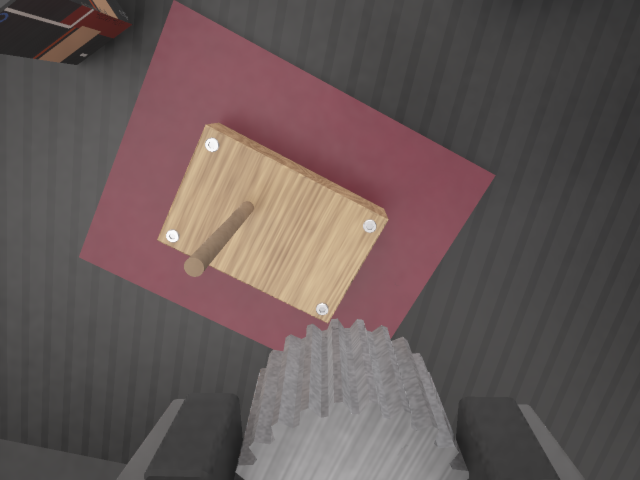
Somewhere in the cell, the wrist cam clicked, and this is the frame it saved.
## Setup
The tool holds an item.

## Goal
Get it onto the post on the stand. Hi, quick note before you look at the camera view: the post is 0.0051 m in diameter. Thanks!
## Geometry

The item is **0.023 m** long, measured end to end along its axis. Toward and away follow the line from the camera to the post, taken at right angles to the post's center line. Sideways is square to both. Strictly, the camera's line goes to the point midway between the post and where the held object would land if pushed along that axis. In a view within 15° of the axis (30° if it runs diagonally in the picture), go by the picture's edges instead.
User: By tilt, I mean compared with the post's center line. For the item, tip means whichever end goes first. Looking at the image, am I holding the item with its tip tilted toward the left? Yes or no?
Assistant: Yes
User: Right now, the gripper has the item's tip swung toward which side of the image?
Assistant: Left
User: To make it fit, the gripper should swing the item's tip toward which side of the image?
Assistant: Right
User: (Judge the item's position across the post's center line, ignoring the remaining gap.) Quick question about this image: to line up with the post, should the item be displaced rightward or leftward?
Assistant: It should be displaced leftward.
